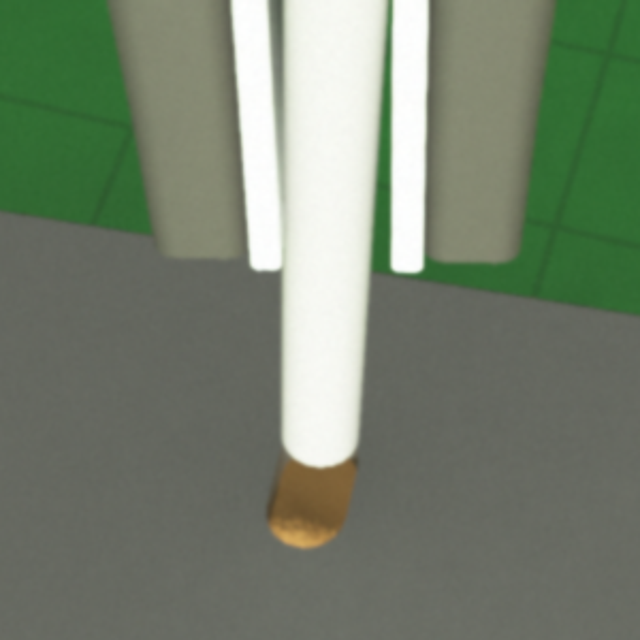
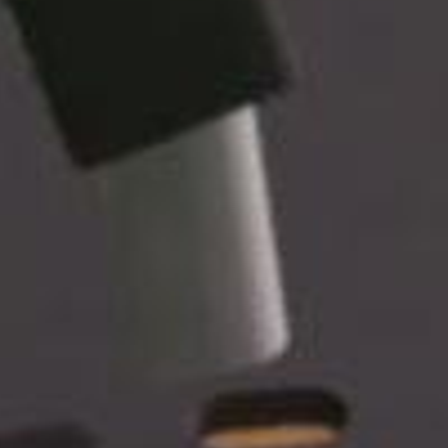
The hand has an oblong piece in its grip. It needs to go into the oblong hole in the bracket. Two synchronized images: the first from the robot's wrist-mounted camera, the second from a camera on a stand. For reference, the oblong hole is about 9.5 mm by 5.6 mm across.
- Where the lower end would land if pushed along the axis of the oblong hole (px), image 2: [213, 421]
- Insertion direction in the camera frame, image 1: [0.00, 0.35, 0.94]
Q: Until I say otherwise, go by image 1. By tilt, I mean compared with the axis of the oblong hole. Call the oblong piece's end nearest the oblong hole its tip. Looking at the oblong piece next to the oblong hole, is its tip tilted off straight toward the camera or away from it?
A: Its tip is tilted off toward the camera.
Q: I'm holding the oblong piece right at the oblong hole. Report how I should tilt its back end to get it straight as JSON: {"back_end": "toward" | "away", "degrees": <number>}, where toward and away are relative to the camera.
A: {"back_end": "toward", "degrees": 4}
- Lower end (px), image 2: [208, 350]
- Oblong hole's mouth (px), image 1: [312, 485]
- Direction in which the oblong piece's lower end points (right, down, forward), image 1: [-0.05, 0.41, 0.91]
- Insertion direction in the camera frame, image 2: [0.02, 0.82, 0.57]
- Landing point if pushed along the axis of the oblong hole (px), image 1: [323, 447]
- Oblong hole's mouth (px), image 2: [267, 417]
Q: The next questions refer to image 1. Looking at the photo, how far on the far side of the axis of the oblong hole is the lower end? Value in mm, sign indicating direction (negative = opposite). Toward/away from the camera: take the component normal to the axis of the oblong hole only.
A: 3.0
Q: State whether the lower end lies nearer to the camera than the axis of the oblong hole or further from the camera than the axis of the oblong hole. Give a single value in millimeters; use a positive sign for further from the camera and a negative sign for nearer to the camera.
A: 3.0
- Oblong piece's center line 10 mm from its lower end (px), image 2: [186, 204]
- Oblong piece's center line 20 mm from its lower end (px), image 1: [328, 205]
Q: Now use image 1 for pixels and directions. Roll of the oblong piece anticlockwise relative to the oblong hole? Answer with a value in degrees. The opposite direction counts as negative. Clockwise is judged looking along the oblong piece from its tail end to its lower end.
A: 10
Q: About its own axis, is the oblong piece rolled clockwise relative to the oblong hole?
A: No
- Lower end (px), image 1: [321, 409]
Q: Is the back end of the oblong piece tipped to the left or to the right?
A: right
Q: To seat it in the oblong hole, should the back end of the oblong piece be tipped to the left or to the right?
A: left
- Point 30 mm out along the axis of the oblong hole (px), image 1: [290, 213]
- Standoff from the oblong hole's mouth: 5.0 mm
